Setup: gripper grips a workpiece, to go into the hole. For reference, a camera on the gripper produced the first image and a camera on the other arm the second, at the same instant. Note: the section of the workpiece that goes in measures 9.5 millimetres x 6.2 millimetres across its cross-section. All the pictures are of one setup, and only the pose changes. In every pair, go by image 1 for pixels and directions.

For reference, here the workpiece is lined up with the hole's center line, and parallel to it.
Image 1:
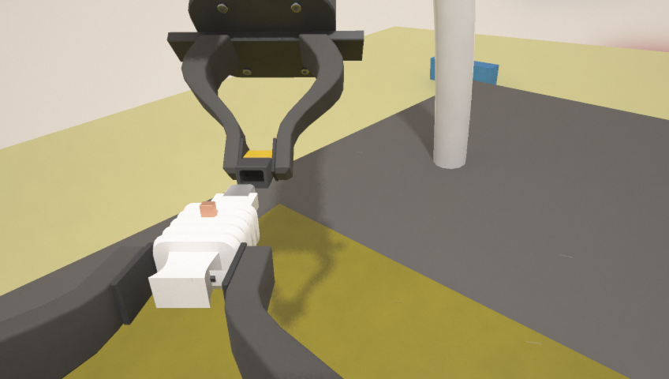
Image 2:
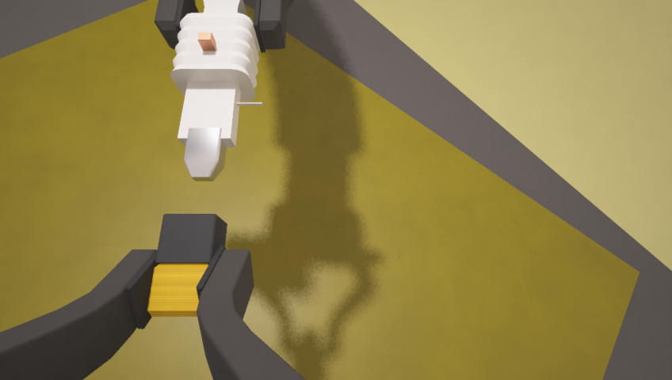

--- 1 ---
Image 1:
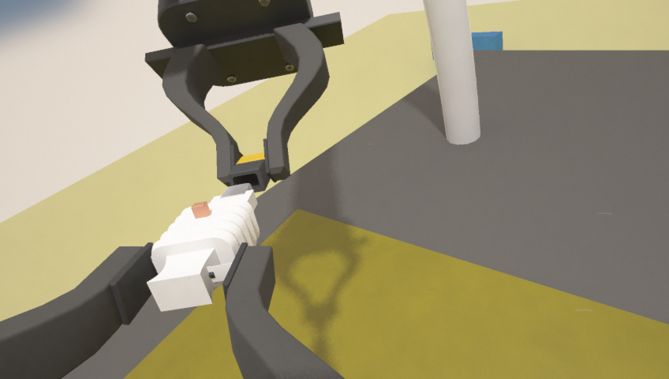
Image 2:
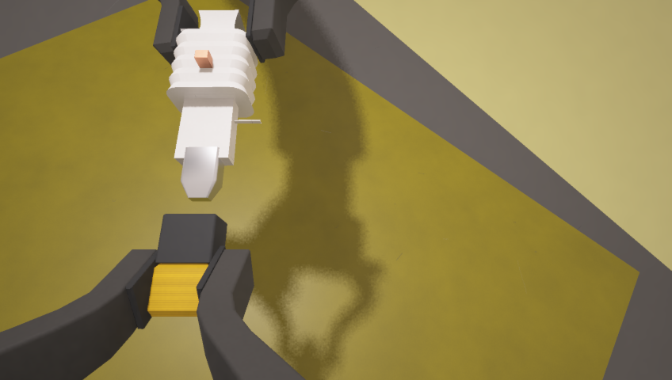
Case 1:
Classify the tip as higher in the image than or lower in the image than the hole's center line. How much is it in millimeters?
lower, 0.1 mm

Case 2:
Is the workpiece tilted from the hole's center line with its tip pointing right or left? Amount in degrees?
0°

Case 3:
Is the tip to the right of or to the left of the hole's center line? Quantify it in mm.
0.0 mm

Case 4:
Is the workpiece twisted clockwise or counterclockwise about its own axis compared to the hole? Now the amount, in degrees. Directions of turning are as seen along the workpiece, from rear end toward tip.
0°

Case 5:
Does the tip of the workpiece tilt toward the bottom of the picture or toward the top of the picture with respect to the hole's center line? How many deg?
0°

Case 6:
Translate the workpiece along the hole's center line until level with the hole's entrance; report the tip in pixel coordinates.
x=246, y=182

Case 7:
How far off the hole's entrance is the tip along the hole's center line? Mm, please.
5.2 mm

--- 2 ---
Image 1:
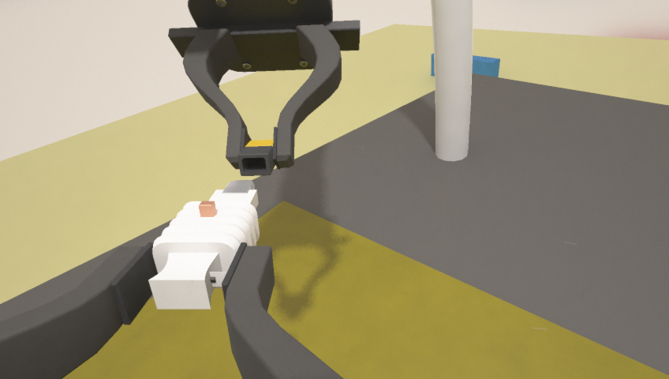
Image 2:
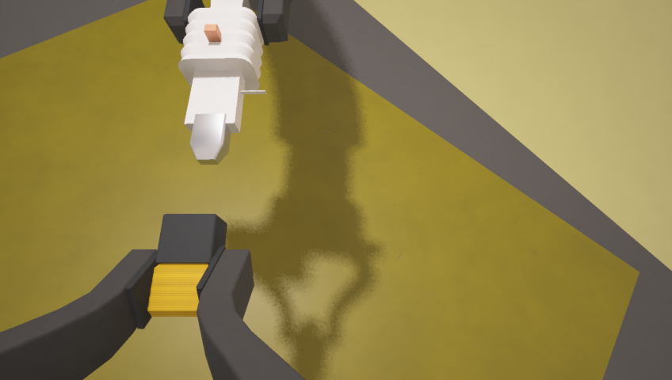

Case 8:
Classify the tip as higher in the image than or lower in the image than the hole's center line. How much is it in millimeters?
lower, 1.8 mm

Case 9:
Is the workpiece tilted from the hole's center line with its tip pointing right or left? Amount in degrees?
0°

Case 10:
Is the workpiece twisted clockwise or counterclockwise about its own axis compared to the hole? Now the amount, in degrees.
clockwise, 2°

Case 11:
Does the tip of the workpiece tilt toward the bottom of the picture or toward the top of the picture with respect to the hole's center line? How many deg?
up, 2°

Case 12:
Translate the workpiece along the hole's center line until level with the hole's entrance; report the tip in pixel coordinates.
x=254, y=169

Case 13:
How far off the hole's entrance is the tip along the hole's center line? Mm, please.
16.9 mm

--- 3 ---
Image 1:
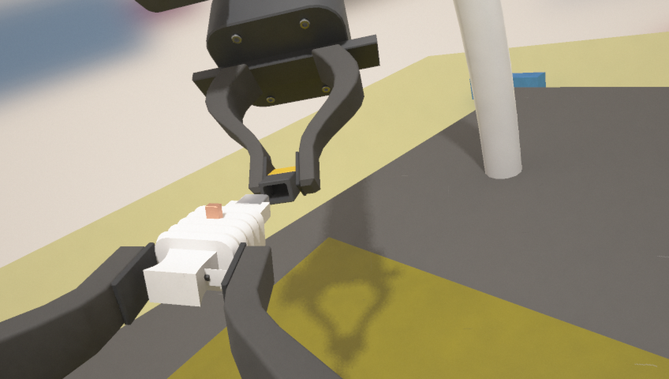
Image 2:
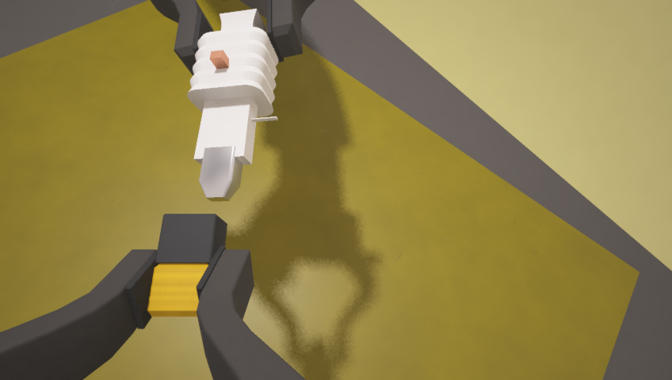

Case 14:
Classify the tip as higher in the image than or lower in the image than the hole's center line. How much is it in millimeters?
lower, 0.9 mm

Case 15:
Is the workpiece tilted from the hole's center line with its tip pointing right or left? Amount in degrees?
right, 1°

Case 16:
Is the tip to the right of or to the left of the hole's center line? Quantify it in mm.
left, 4.7 mm

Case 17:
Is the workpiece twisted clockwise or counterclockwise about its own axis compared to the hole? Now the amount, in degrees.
clockwise, 10°

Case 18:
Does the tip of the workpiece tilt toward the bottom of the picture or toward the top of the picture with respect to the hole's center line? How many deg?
up, 1°

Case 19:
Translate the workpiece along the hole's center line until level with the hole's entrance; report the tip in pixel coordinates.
x=265, y=194

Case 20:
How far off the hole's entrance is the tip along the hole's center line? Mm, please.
5.3 mm

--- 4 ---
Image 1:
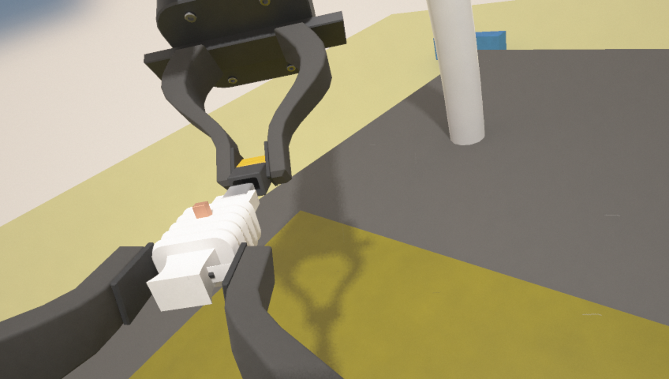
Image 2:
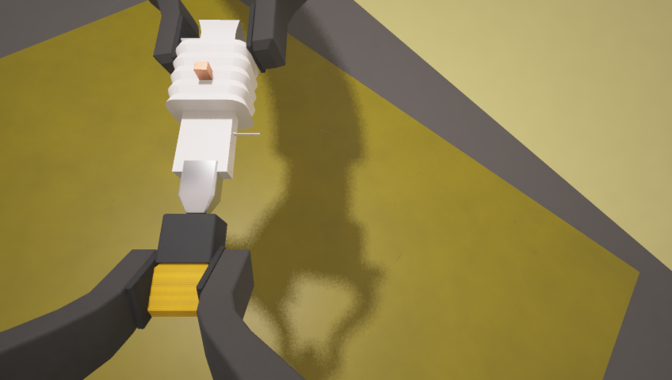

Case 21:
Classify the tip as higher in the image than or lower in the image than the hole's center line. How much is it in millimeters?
0.0 mm

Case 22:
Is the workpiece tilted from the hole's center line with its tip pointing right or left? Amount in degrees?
0°

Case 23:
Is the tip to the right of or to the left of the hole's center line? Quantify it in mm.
0.0 mm

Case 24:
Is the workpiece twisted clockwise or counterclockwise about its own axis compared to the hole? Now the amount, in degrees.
0°

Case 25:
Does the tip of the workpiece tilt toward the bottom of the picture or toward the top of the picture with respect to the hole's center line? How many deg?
0°

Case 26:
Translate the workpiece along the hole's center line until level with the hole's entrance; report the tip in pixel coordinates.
x=246, y=186

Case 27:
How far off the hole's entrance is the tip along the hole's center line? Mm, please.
1.2 mm
